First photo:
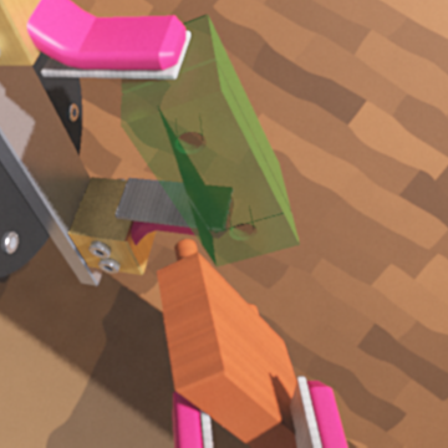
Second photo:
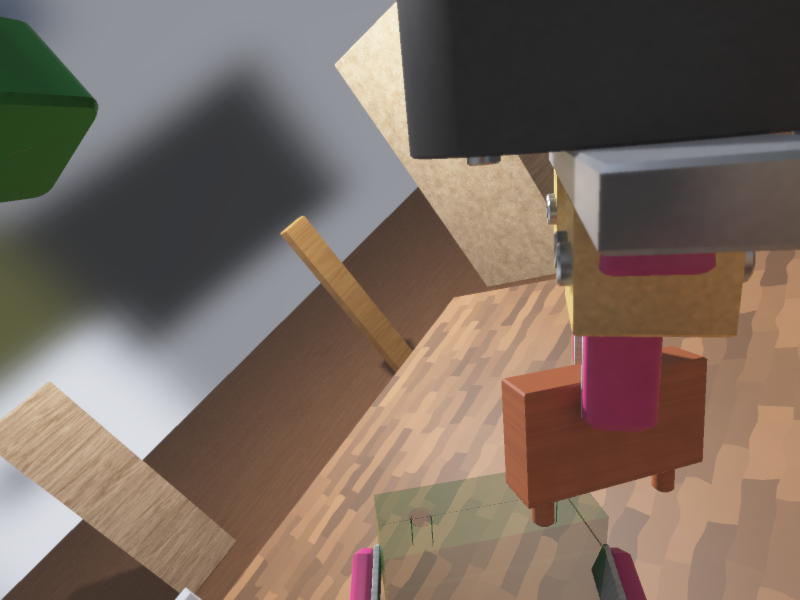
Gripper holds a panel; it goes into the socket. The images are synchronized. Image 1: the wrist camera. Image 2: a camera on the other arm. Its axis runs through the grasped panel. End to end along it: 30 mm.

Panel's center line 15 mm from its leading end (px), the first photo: (234, 344)
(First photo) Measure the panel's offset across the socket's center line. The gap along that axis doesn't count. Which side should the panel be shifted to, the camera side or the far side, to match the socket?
The camera side, 24.3 mm.
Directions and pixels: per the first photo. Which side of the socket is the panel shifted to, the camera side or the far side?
The far side, 24.3 mm.
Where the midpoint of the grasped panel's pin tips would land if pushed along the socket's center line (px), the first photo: (215, 264)
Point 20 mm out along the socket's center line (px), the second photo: (483, 426)
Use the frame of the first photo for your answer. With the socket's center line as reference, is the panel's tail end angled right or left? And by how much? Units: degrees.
6° right
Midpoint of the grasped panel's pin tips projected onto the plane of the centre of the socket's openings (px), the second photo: (604, 517)
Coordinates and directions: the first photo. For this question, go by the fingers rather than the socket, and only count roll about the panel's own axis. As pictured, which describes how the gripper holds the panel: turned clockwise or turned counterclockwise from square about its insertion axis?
It's held turned counterclockwise from square.
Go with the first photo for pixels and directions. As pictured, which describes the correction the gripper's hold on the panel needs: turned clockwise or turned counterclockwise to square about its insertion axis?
It needs to be turned clockwise.
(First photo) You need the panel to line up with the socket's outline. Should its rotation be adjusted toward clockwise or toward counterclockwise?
It should be adjusted toward clockwise.
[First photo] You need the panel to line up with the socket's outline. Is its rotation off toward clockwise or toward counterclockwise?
It's off toward counterclockwise.
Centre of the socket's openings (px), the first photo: (218, 190)
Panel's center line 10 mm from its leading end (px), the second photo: (605, 460)
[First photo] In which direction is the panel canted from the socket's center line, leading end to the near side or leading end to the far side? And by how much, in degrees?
2° to the far side
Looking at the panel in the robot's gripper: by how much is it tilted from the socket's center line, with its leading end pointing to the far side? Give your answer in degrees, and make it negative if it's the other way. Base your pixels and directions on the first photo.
+2
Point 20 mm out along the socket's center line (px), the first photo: (232, 284)
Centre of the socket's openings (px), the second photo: (485, 505)
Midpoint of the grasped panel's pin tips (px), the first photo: (217, 278)
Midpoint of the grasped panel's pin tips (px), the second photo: (605, 504)
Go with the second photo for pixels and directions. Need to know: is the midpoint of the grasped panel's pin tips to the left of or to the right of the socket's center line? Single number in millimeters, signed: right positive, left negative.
+24.4
